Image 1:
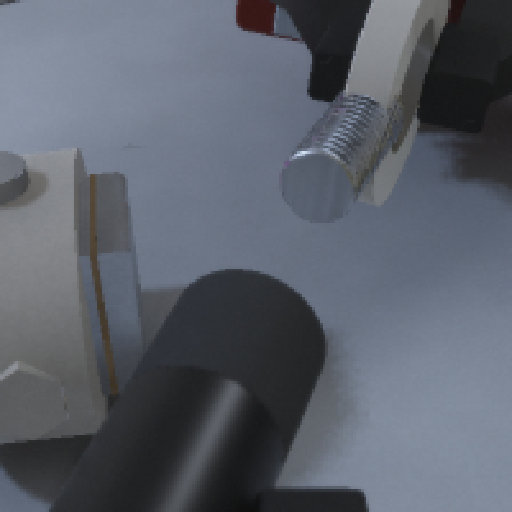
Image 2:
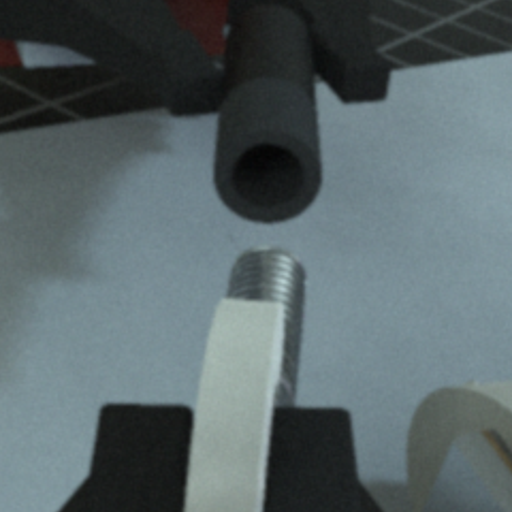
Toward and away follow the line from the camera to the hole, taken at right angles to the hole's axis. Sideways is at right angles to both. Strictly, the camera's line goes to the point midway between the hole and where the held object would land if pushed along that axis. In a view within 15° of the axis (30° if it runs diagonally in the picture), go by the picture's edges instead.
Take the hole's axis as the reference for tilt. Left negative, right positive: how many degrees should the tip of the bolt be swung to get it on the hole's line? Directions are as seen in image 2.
-5°

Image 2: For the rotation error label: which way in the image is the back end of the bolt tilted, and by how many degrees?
Left, 5°

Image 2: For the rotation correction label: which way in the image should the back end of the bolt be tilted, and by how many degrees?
Right, 5°

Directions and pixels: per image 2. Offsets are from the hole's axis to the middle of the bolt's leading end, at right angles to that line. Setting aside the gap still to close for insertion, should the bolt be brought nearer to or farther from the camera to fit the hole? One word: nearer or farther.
farther

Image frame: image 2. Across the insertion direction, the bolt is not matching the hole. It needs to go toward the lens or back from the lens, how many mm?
Back from the lens, 2.6 mm.

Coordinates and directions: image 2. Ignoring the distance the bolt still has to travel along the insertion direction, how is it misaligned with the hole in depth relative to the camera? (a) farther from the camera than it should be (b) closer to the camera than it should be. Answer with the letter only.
b
